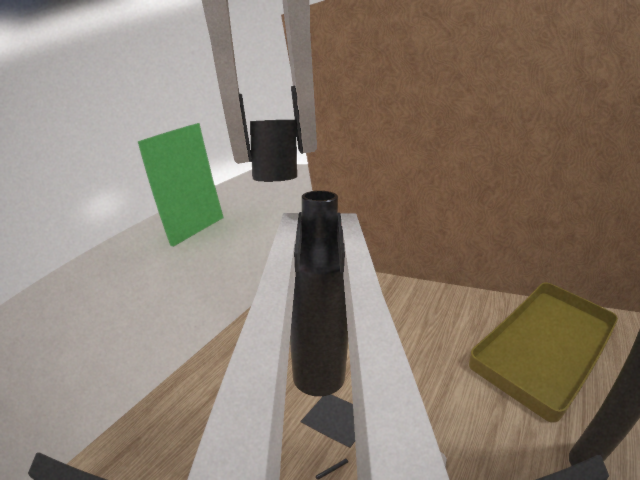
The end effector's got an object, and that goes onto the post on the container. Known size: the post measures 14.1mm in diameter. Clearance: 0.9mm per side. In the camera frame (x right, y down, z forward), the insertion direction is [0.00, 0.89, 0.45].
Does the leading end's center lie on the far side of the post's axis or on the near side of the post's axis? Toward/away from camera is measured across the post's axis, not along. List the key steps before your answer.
Leading end at (274, 177), post at (319, 195)
Gap along the axis ≈ 1.0 mm
Pushed straight on, it lands at (275, 179)
Its miss has a component of 16.7 px to the far side
Scale that way ≈ 0.67 px/mm
Offset = 16.7 / 0.67 = 24.9 mm
So: far side
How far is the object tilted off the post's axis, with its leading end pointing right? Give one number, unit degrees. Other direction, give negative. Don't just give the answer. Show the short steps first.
Leading end at (274, 177)
20 mm back along its center line: (273, 133)
If it were straight, that would be at (273, 134)
The difference has a component of 0.2 px left
At about 2.27 px/mm, that's 0.2 / 2.27 = 0.1 mm
Its back end leans asin(0.1 / 20) = 0° that way
So: 0
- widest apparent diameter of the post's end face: 37 px
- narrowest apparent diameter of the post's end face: 11 px
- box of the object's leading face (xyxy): [252, 174, 297, 181]
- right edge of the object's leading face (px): (297, 177)
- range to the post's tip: 12.6 cm
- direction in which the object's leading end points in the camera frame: [0.01, 0.93, 0.37]
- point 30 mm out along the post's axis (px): (320, 117)
